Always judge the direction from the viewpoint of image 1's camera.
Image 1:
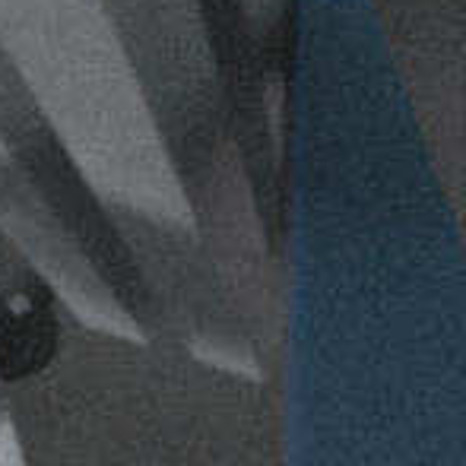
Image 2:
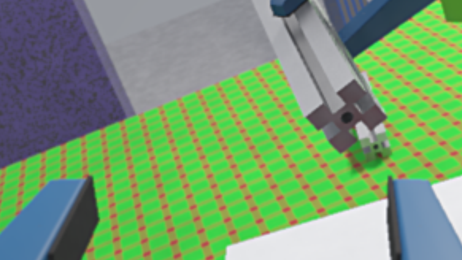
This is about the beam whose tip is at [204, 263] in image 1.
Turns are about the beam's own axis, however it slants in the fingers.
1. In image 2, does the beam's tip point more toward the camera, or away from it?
Toward
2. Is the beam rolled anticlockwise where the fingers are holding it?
No
